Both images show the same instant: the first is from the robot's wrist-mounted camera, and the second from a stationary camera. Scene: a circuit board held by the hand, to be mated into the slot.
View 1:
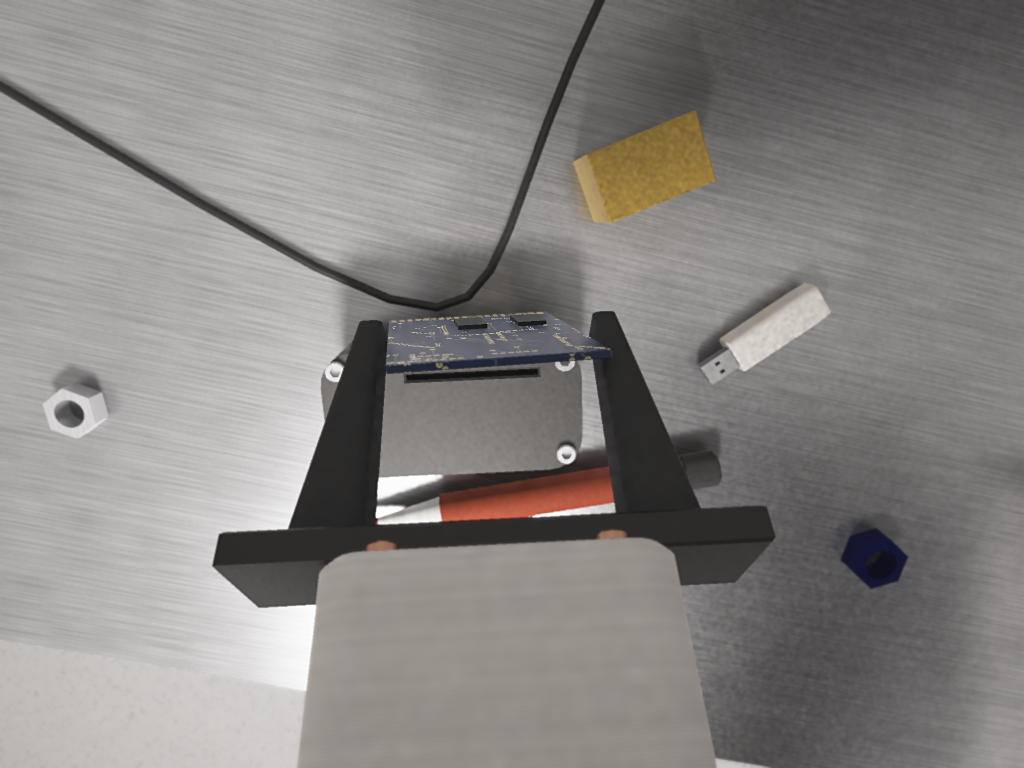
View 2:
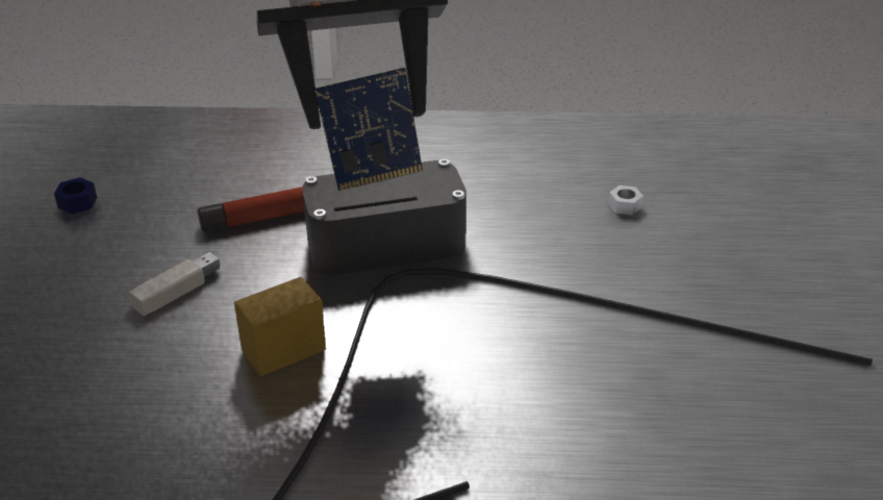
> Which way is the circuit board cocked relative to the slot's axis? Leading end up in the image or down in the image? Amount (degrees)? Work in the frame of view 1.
down, 1°

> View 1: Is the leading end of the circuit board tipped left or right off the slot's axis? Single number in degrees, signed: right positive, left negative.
-7

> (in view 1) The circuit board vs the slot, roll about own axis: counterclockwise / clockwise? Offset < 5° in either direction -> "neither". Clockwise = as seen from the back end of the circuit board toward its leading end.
neither

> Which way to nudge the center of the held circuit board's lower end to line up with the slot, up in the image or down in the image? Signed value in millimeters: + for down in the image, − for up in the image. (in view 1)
22

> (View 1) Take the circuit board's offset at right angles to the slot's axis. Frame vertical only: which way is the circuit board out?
Toward the top
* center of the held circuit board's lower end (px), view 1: [469, 319]
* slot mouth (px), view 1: [472, 375]
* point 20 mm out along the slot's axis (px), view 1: [471, 392]
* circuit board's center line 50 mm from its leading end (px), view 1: [497, 355]
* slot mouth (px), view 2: [376, 204]
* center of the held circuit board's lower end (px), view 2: [380, 180]
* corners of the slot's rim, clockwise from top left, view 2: [334, 208], [415, 197], [416, 199], [335, 210]
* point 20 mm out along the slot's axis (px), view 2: [374, 170]
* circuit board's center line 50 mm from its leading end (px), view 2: [362, 89]
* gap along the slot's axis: 29 mm
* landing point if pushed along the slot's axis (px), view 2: [382, 229]
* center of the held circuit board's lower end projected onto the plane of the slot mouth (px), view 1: [471, 304]
